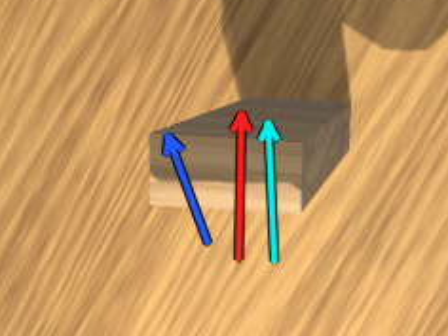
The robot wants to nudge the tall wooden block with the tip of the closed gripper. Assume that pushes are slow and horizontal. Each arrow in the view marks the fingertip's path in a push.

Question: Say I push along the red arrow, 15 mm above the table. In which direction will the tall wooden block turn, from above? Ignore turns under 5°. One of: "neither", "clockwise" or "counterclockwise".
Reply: clockwise
